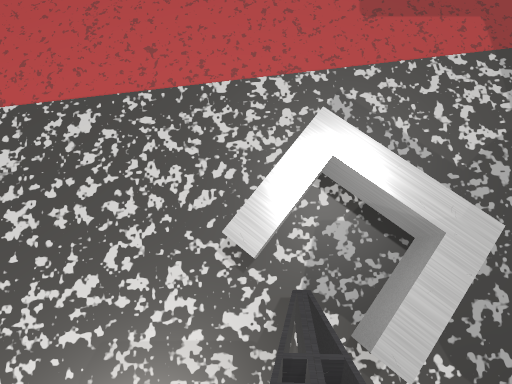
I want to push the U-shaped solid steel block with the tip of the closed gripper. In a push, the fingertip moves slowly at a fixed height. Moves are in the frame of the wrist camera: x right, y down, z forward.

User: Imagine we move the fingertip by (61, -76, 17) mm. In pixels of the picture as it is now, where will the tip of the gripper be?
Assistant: (426, 127)

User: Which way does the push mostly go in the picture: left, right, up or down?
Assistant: up

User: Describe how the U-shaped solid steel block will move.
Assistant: It slides along with almost no turn.
